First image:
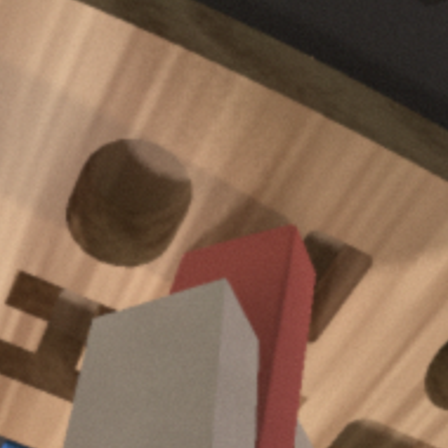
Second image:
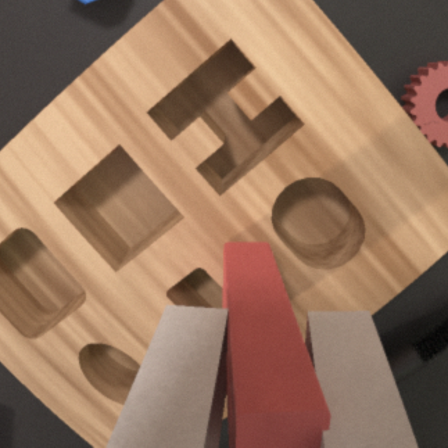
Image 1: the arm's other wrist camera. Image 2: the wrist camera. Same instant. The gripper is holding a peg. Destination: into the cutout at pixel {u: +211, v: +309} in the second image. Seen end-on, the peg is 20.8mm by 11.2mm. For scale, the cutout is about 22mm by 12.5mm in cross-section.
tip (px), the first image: [248, 265]
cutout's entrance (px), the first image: [312, 289]
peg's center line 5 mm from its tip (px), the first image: [244, 282]
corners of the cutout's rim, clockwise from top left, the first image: [312, 226], [377, 258], [313, 346], [251, 318]
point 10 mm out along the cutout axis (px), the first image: [311, 324]
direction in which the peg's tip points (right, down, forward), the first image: [0.10, -0.67, 0.73]
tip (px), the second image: [245, 281]
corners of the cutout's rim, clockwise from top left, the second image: [163, 293], [200, 265], [258, 324], [221, 350]
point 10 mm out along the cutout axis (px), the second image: [209, 328]
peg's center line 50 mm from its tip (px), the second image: [265, 396]
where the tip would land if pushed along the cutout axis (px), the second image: [245, 280]
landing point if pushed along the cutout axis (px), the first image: [248, 263]
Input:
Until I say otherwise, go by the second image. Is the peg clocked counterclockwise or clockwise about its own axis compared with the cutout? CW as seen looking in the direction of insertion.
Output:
clockwise
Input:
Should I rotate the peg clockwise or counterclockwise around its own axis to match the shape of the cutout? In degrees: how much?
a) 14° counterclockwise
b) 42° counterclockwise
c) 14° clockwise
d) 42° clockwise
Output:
b
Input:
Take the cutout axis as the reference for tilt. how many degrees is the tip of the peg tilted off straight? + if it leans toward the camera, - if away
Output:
-2°
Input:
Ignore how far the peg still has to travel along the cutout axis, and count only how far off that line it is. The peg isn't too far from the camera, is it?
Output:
No, it isn't.
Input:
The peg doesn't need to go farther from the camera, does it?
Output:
Yes, it does.
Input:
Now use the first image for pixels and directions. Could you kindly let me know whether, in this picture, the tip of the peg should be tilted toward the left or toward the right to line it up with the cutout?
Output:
The tip should be tilted toward the left.
